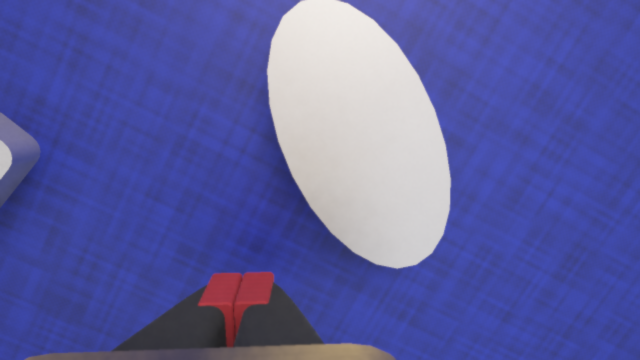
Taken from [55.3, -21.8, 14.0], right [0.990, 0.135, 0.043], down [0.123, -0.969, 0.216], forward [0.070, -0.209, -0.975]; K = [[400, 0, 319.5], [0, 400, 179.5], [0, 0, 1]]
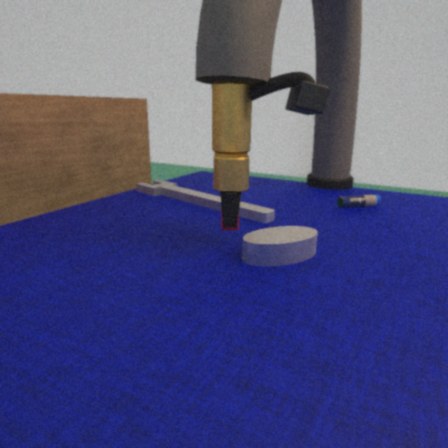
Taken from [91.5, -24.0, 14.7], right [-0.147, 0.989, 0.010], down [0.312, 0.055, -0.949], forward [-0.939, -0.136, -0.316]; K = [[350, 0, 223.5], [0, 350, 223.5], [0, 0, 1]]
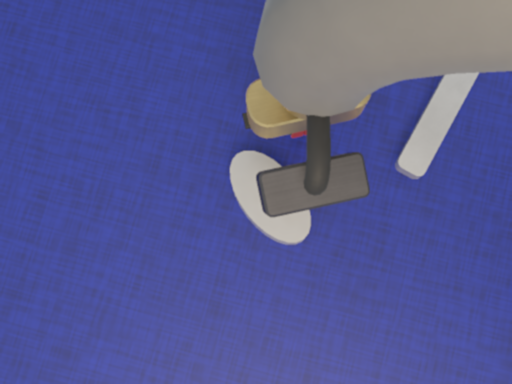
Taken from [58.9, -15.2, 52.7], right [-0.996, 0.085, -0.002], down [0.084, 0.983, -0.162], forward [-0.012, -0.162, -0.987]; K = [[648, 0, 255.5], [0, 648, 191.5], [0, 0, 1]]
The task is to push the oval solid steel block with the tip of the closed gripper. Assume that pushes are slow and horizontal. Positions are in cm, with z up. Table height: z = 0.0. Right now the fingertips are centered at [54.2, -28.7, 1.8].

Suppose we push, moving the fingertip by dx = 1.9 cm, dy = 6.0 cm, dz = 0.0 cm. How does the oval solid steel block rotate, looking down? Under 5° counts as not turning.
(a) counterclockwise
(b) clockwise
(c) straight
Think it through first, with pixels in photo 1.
The push goes from [244, 298] to [325, 126].
In photo 1, it goes mostly up.
The center of mass is at [357, 138]. Projected to the push's height, it's at [360, 141].
The push's line passes left of the center of mass.
Pushing up, left of the center of mass, turns it clockwise.
Answer: b

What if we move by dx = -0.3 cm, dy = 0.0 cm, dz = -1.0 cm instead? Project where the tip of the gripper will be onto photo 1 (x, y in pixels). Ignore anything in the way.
[238, 283]

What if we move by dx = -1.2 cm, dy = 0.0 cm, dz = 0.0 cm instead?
[209, 295]

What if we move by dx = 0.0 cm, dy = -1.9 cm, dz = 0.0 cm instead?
[239, 348]
